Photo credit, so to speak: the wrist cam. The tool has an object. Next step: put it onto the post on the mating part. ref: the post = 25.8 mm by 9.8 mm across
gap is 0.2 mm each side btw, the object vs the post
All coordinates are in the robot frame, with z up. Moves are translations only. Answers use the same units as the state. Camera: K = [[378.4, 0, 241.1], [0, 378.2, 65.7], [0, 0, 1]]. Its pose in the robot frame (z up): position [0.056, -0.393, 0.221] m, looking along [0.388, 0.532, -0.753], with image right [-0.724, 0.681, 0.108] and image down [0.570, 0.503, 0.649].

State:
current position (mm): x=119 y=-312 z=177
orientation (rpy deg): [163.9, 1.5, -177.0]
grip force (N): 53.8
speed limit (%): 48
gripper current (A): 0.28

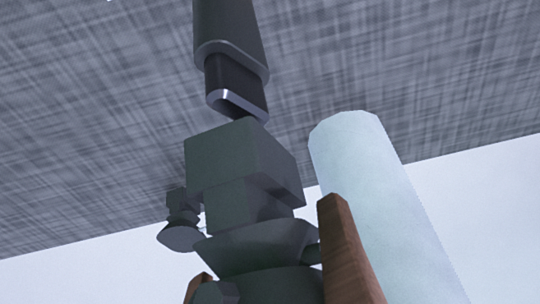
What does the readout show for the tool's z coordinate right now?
177
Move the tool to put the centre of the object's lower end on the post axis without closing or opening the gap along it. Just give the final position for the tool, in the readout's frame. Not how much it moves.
x=119 y=-312 z=177
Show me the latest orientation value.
[163.9, 1.5, -177.0]
